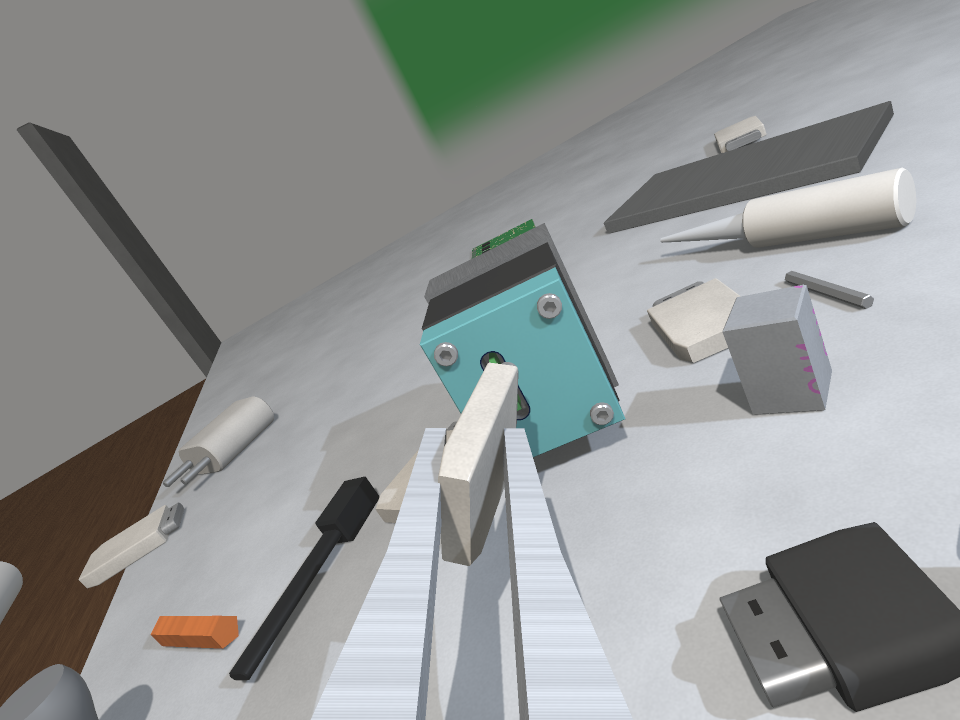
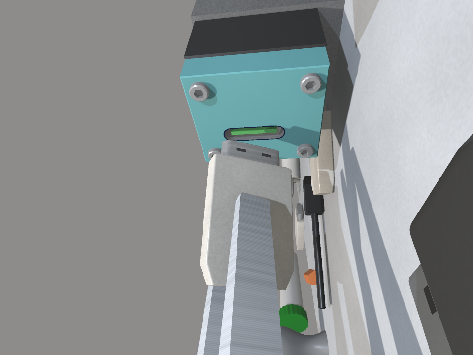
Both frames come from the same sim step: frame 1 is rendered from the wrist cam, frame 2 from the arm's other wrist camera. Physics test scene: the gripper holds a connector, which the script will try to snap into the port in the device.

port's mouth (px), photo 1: (505, 386)
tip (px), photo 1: (508, 397)
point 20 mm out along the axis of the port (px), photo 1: (507, 421)
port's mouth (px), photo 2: (253, 133)
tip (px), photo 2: (251, 147)
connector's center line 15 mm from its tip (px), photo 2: (250, 185)
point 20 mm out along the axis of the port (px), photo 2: (252, 173)
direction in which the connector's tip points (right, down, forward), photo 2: [0.05, -0.92, 0.38]
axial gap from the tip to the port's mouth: 8.5 mm
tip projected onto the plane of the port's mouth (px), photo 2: (251, 132)
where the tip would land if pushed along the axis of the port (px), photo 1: (507, 383)
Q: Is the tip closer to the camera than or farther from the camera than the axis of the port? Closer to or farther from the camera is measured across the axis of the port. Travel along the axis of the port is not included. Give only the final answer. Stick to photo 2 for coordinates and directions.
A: closer
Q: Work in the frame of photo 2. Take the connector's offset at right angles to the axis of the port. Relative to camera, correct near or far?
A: Far
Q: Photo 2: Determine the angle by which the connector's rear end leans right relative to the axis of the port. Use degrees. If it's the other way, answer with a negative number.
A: 0
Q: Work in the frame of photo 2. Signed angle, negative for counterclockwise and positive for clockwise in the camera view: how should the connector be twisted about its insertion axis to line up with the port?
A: -28°
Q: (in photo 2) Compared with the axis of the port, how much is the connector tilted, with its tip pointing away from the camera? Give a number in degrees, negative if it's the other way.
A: -15
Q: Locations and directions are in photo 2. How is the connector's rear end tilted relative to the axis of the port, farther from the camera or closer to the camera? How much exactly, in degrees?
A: farther, 15 degrees
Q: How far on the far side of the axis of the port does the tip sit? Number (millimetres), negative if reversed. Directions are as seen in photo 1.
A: -1.0
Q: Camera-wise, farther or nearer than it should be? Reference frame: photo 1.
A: Nearer
